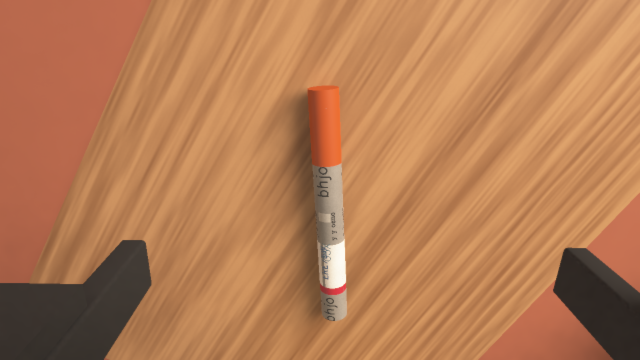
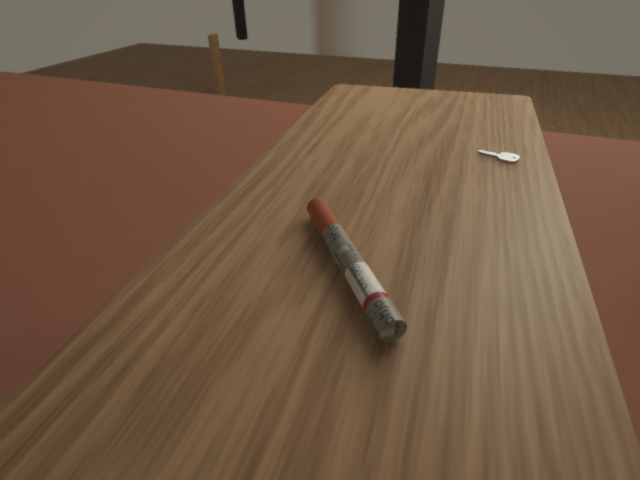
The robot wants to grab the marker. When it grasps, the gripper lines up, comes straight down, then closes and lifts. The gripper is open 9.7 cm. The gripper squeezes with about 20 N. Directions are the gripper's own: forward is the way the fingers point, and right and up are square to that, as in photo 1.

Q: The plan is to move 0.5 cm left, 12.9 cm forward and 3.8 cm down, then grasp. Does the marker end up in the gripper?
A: Yes.

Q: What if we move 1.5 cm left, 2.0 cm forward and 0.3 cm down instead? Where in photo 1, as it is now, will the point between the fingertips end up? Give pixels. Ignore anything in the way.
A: (294, 235)

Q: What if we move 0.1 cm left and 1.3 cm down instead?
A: (349, 310)

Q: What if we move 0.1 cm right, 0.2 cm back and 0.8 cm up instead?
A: (360, 240)

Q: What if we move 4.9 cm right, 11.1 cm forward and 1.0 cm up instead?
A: (438, 124)

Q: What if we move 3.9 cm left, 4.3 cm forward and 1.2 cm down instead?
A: (229, 225)

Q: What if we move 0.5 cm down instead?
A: (353, 282)

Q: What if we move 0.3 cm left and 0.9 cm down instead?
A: (341, 298)
